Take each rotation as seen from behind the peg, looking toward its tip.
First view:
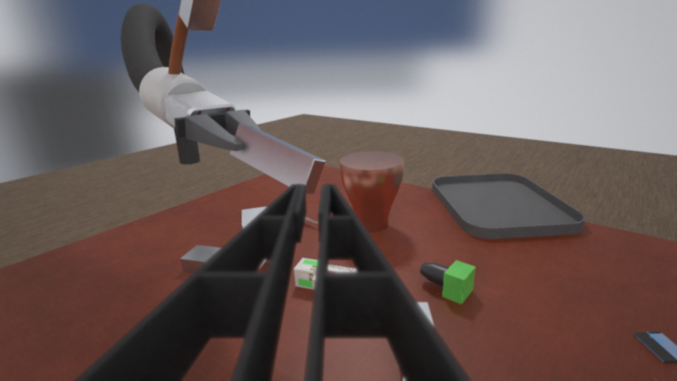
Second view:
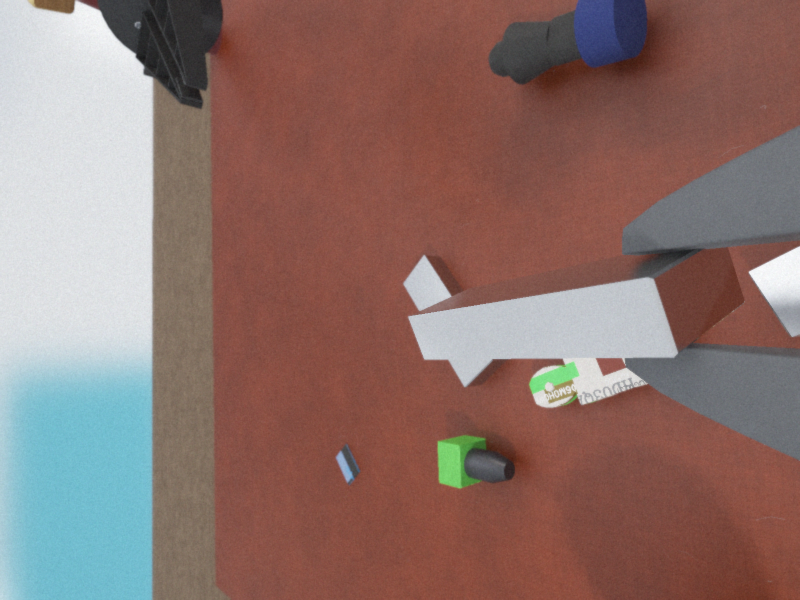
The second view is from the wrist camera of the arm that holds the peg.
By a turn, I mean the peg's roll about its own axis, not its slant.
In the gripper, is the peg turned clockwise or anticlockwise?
anticlockwise

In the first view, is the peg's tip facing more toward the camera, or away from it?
toward

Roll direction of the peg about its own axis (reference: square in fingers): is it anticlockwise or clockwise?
anticlockwise
